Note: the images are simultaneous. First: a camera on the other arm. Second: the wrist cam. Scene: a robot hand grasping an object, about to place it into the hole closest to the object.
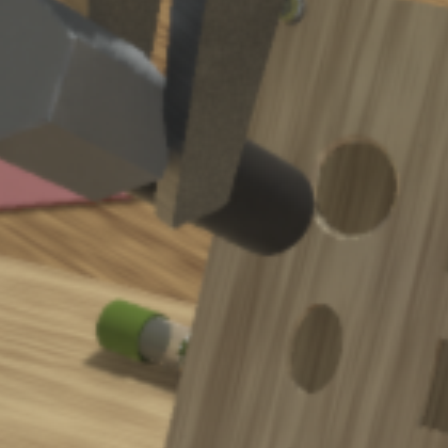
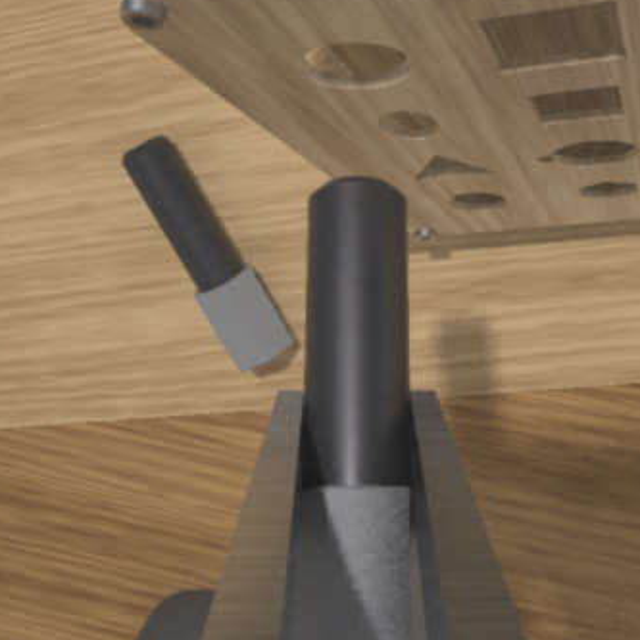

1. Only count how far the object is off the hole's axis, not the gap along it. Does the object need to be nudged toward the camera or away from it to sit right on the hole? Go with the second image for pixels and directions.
Toward it

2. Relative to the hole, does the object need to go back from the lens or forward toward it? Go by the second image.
Forward toward the lens, 7.3 mm.

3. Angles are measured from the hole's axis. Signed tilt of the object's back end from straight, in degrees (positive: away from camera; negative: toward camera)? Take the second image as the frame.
-8°

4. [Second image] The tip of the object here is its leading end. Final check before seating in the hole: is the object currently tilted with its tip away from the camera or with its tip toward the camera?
It is tilted with its tip 8° away from the camera.

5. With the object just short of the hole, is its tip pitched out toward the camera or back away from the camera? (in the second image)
Back away from the camera
